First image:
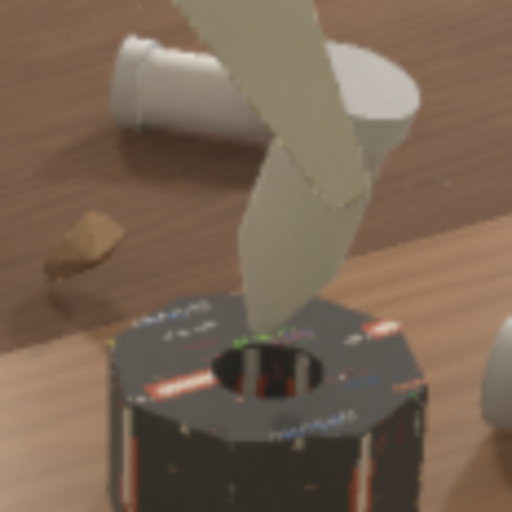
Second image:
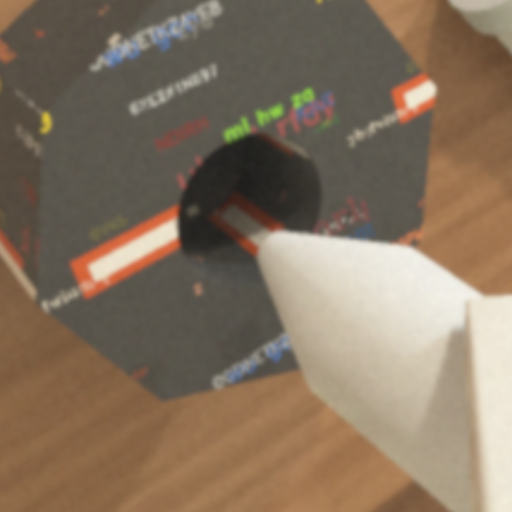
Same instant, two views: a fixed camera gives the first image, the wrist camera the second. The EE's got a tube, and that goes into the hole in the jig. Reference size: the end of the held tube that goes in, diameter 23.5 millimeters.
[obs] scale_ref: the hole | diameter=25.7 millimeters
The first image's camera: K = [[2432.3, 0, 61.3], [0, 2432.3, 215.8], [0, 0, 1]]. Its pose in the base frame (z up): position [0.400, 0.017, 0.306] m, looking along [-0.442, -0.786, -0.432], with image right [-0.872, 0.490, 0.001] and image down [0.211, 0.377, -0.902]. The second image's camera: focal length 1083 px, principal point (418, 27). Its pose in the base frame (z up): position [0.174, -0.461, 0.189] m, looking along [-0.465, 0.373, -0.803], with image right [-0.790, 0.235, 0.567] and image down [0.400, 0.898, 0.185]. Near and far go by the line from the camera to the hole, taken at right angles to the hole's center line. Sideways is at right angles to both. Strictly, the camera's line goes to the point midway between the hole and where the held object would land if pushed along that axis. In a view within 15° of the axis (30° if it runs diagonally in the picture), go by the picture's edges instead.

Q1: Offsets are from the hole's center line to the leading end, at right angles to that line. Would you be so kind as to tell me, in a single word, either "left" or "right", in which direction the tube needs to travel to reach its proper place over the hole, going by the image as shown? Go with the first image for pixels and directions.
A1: right

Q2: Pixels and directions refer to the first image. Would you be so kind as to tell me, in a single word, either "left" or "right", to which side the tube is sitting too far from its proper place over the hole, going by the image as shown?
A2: left

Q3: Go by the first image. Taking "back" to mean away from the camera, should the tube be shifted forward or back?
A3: back

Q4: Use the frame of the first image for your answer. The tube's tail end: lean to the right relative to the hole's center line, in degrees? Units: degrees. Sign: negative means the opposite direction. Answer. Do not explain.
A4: 15.1

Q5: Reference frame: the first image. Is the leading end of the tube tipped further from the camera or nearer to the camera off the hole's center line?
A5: further

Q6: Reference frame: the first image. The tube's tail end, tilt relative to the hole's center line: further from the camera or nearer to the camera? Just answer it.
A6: nearer
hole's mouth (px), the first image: (267, 370)
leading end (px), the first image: (260, 326)
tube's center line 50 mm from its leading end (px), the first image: (330, 143)
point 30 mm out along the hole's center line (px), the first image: (272, 250)
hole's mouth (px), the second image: (252, 210)
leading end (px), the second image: (273, 249)
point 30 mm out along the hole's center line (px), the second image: (348, 280)
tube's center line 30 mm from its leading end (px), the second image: (414, 357)
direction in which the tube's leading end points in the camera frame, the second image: [-0.71, -0.36, 0.61]
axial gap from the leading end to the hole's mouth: 12.2 mm
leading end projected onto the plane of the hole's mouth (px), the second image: (238, 222)
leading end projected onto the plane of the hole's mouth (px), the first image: (258, 375)

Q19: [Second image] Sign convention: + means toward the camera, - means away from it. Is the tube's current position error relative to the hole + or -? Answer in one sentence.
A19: The error is +.

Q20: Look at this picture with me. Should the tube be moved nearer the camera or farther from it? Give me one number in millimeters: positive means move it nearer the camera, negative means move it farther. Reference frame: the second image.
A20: -0.7 mm
